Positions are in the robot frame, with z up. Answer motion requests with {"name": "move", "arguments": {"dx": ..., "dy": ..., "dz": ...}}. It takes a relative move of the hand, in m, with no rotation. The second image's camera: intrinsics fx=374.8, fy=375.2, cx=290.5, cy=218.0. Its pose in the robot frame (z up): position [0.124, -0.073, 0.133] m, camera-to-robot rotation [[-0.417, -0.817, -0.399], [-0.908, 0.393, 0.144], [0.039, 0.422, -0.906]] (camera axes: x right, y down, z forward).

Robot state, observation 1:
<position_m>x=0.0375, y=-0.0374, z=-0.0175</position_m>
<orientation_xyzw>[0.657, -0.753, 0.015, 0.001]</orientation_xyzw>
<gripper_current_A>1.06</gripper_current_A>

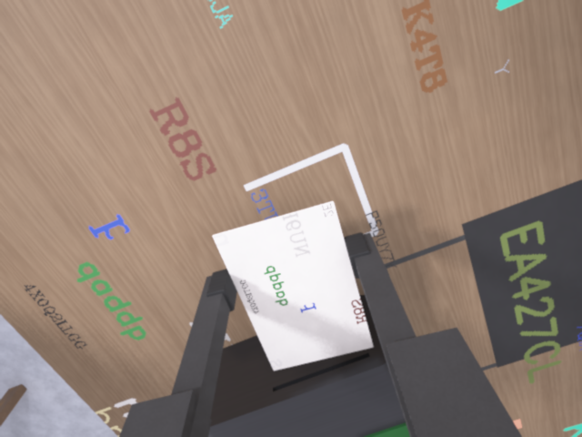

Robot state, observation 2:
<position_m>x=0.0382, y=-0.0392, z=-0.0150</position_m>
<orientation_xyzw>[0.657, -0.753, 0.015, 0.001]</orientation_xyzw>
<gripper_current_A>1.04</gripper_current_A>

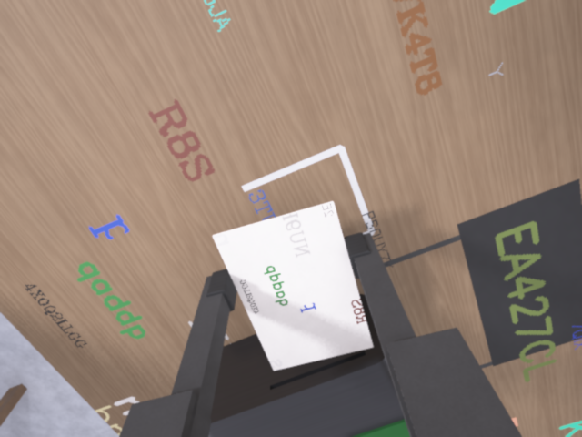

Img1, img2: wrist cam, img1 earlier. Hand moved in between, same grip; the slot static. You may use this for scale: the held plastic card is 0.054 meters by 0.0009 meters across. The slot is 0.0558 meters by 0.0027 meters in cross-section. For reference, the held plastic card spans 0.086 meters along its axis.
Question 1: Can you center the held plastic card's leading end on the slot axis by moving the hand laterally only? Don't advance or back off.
{"name": "move", "arguments": {"dx": 0.0000, "dy": 0.0067, "dz": -0.0015}}

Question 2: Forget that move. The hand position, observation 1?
x=0.0375, y=-0.0374, z=-0.0175

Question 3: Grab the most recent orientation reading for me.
[0.657, -0.753, 0.015, 0.001]
